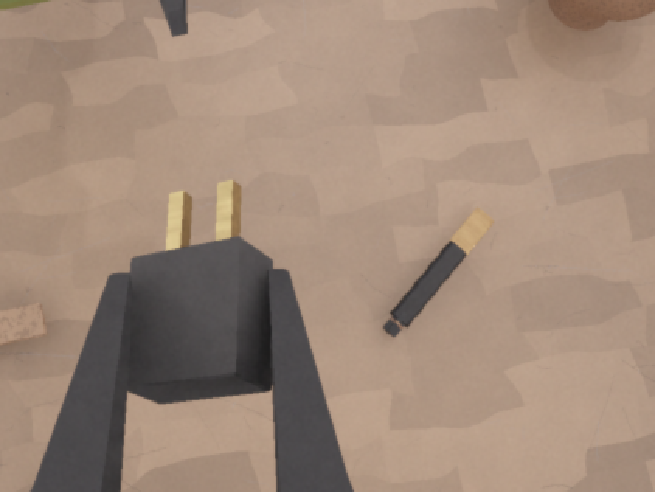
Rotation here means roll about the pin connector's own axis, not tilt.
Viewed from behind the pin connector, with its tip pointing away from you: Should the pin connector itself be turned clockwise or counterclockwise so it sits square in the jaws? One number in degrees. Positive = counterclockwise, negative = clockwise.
-29
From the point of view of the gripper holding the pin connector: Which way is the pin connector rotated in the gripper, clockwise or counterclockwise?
Counterclockwise
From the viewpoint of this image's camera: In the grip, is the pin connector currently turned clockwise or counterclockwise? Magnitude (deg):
Counterclockwise, 29°
